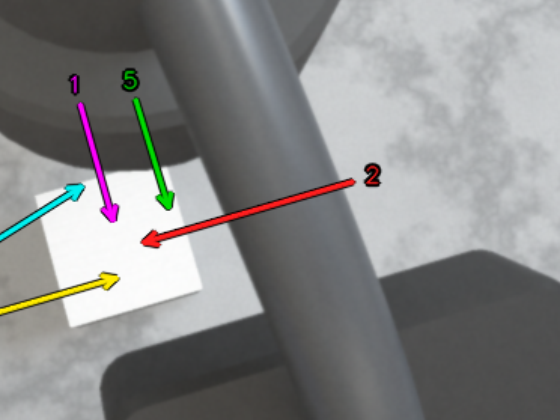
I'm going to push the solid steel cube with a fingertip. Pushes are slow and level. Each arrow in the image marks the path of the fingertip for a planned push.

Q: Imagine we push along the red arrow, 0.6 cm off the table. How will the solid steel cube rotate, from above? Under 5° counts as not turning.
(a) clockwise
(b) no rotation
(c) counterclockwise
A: b
